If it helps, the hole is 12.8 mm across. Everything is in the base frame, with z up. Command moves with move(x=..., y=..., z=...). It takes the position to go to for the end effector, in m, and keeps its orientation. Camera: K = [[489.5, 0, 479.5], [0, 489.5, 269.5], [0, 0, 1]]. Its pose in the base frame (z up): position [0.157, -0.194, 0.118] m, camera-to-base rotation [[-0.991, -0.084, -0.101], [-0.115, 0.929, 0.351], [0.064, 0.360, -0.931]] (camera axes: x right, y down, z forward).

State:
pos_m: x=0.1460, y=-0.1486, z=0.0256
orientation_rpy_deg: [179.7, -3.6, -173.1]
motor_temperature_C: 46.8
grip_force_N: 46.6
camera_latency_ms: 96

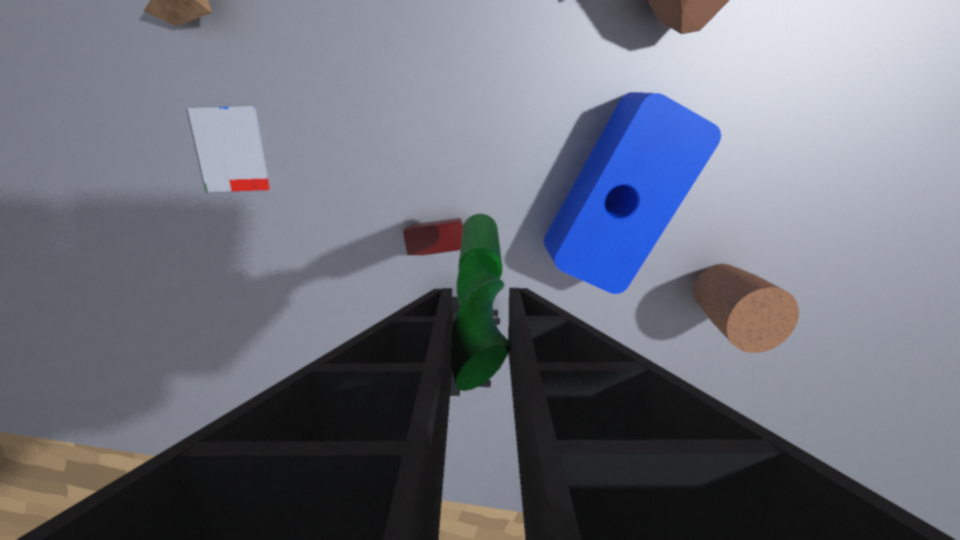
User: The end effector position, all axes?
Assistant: x=0.1460, y=-0.1486, z=0.0256
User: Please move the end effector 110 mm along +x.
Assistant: move(x=0.2560, y=-0.1486, z=0.0256)
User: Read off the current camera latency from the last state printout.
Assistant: 96 ms
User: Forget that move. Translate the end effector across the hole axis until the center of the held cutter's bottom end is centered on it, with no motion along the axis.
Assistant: move(x=0.0929, y=-0.1614, z=0.0256)
